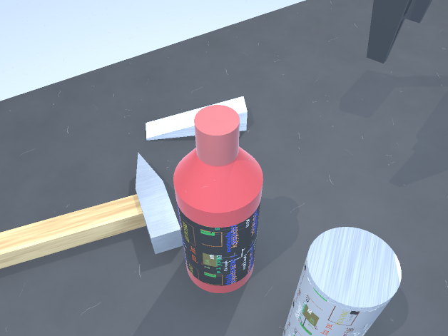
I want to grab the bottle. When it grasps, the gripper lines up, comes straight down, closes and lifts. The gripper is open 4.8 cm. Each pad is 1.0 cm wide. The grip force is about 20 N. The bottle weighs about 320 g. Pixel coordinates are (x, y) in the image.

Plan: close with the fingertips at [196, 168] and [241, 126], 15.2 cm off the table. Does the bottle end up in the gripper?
Yes
